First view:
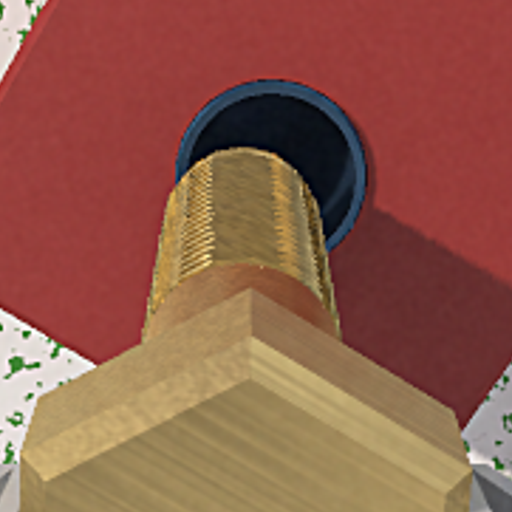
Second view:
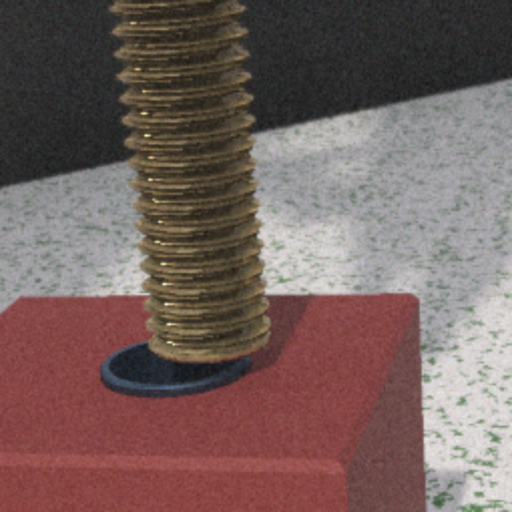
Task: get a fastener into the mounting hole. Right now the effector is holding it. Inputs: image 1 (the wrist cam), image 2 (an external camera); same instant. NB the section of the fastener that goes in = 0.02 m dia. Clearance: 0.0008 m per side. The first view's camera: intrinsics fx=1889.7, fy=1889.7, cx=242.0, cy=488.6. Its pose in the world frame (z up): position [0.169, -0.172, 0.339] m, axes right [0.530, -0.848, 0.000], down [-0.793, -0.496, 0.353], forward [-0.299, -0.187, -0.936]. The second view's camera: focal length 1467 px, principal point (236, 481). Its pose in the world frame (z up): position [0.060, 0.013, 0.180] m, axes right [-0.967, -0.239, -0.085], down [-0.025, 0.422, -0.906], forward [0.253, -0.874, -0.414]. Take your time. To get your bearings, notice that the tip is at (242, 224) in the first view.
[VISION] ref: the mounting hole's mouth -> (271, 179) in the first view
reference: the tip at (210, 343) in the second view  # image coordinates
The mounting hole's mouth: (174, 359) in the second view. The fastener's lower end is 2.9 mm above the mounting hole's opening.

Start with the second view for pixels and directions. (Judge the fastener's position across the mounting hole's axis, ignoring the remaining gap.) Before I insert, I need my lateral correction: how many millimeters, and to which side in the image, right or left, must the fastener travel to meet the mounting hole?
5.9 mm, left

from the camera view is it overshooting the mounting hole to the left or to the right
to the right
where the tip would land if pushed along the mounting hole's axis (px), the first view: (242, 219)
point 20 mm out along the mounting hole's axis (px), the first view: (273, 213)
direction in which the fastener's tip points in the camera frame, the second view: [0.08, 0.91, 0.41]
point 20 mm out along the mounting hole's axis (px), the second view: (161, 239)

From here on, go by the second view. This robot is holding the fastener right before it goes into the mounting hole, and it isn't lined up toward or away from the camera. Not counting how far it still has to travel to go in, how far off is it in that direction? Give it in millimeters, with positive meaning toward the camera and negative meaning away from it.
+2.3 mm

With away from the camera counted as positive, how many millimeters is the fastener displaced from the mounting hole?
-2.3 mm

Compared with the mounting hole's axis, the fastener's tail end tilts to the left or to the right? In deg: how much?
0.0°
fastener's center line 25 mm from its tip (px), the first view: (242, 272)
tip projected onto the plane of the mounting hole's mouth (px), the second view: (212, 360)
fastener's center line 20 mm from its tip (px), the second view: (198, 220)

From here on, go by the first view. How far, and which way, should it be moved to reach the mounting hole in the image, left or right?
3.7 mm right

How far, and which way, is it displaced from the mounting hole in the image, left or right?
3.7 mm left
